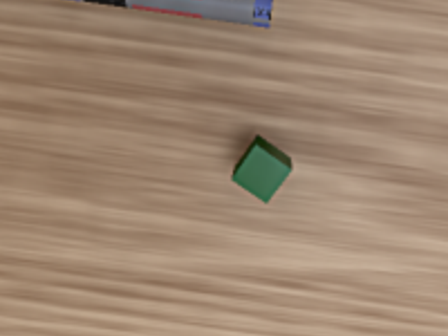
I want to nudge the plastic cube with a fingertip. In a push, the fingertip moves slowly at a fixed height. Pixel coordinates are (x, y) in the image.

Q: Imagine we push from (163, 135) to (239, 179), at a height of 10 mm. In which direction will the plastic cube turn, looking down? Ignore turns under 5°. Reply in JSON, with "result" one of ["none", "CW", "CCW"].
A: {"result": "CCW"}

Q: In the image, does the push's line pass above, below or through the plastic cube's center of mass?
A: Below it

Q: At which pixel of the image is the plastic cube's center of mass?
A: (262, 168)

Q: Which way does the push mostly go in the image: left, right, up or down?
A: right
